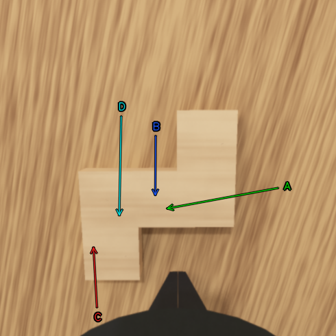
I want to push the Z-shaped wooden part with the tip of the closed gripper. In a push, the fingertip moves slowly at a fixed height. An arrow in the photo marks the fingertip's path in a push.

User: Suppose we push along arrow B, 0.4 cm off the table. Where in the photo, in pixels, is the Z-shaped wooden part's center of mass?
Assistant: (158, 196)

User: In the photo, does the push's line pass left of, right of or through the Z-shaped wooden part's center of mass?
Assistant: Through it

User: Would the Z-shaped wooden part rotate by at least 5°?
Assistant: No.
